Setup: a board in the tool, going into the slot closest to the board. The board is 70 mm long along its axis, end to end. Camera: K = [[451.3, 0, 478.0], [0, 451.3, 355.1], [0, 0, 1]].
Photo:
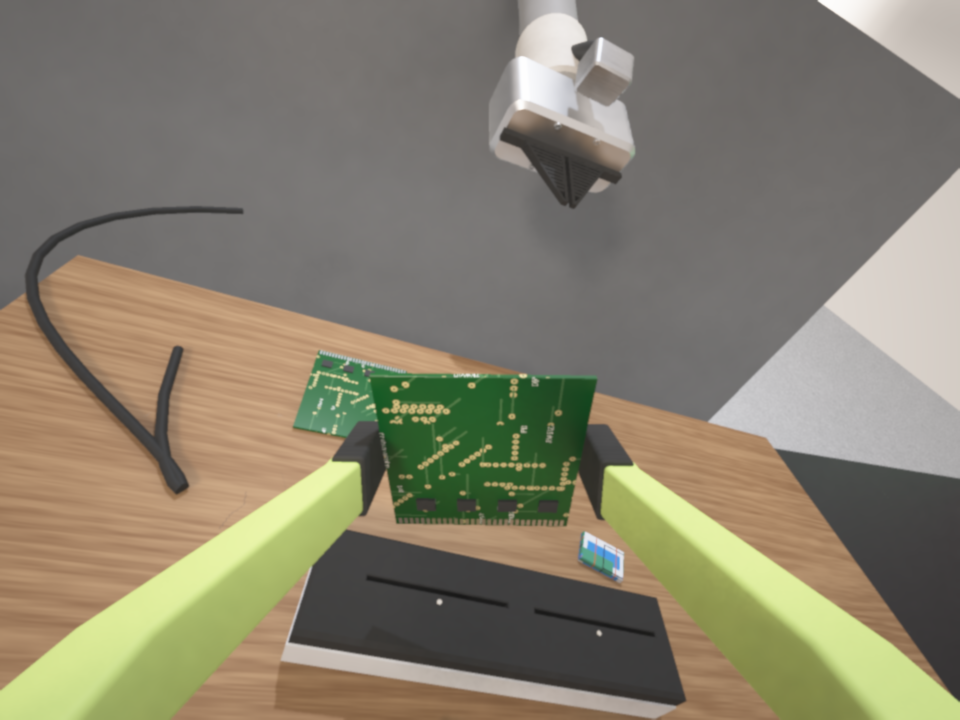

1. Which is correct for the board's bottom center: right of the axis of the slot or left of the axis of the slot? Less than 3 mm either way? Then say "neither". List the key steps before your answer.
Bottom at (481, 523), slot at (440, 591)
Gap along the axis ≈ 47.8 mm
Pushed straight in, it lands at (440, 582)
Its miss has a component of 0.6 px left
Scale that way ≈ 2.29 px/mm
Offset = 0.6 / 2.29 = 0.3 mm
So: neither
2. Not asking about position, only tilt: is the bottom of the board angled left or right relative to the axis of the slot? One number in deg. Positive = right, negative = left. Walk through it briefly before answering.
Bottom at (481, 523)
50 mm back along its center line: (482, 426)
If it were straight, that would be at (541, 436)
The difference has a component of 56.9 px left
At about 3.17 px/mm, that's 56.9 / 3.17 = 17.9 mm
Its top leans asin(17.9 / 50) = 21° that way, so its bottom points right
So: 21
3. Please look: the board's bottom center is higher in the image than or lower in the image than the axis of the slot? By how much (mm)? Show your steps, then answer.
Bottom at (481, 523), slot at (440, 591)
Gap along the axis ≈ 47.8 mm
Pushed straight in, it lands at (440, 582)
Its miss has a component of 8.6 px up in the image
Scale that way ≈ 2.42 px/mm
Offset = 8.6 / 2.42 = 3.6 mm
So: Higher, 3.6 mm
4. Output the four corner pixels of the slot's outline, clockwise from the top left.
(369, 574), (506, 602), (506, 607), (368, 579)
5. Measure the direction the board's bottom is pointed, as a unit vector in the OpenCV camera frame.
[0.00, 0.80, 0.60]
